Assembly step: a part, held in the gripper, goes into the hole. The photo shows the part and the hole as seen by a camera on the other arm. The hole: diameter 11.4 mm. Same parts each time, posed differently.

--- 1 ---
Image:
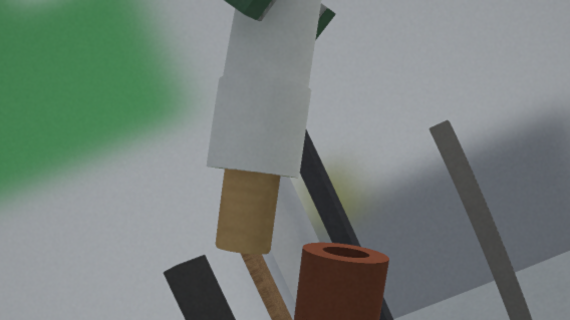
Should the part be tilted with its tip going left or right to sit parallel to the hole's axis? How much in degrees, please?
0.9 degrees right
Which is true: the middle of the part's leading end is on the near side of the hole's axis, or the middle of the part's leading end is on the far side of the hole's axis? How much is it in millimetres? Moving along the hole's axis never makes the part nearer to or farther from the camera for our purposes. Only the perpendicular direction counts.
27.0 mm to the near side
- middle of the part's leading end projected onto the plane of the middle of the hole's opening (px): [240, 267]

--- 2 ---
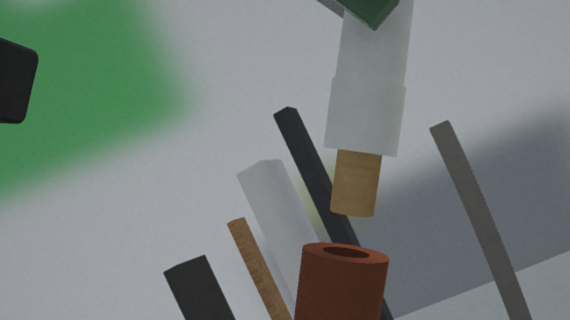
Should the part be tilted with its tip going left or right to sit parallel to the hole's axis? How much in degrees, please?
0.0 degrees
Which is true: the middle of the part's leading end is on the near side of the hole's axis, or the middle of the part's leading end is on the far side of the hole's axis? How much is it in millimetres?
0.0 mm
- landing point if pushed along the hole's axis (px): [346, 252]

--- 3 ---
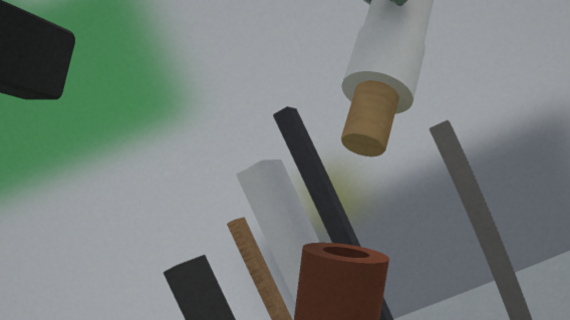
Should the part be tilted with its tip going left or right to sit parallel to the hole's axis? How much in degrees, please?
6.8 degrees right
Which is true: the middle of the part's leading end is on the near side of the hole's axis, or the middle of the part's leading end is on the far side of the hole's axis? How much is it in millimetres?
4.5 mm to the near side
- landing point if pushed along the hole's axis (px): [347, 256]

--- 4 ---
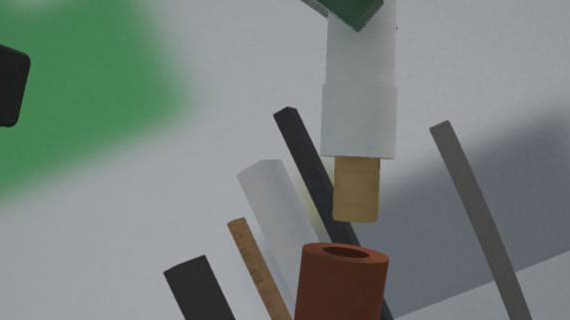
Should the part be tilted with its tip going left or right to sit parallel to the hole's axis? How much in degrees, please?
5.6 degrees left
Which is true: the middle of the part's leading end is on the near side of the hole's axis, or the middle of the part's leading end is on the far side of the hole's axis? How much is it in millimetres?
2.4 mm to the near side
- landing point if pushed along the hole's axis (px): [350, 254]
